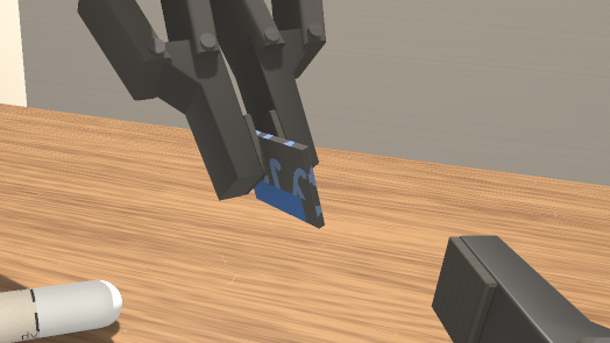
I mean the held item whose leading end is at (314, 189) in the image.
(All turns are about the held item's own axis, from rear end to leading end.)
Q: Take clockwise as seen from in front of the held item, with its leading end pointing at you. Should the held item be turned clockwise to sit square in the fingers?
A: yes
